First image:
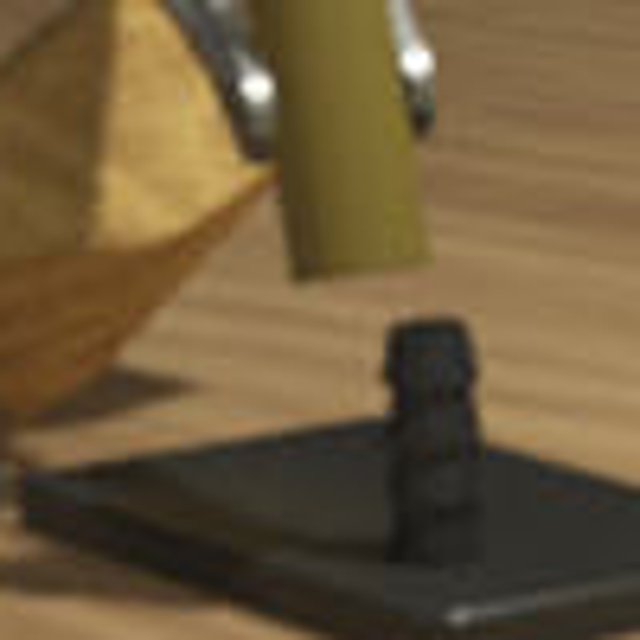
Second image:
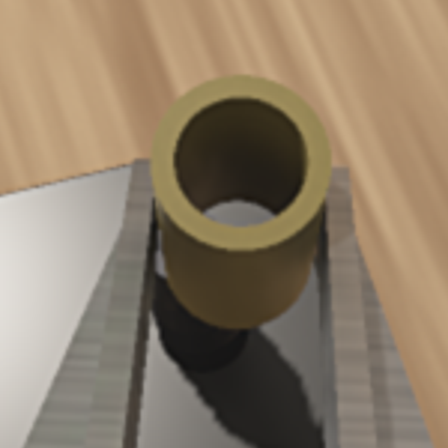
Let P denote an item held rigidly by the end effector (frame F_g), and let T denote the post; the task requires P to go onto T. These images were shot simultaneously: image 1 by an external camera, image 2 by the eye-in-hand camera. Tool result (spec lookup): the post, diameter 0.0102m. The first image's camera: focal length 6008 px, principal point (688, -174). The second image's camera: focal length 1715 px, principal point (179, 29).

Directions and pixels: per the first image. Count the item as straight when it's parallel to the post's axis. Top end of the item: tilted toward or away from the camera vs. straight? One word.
away

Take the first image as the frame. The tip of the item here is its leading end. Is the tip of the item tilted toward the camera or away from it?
toward

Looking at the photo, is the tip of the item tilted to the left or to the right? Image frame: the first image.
To the right.

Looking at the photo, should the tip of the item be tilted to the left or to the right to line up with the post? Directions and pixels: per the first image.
To the left.
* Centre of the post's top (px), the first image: (427, 324)
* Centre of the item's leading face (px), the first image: (361, 273)
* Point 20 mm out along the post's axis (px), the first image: (418, 123)
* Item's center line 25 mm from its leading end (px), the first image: (321, 22)
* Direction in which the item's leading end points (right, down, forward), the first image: [0.16, 0.99, -0.04]
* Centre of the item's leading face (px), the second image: (237, 255)
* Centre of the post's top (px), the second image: (185, 244)
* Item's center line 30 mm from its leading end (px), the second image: (240, 167)
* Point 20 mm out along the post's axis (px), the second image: (165, 153)
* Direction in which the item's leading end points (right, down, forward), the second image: [0.02, 0.36, 0.93]
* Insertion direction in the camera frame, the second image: [0.09, 0.51, 0.86]
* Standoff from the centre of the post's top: 5 mm
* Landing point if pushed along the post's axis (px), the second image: (240, 276)
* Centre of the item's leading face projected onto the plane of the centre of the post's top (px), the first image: (363, 324)

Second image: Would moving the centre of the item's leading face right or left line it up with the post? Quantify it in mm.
Left, 5 mm
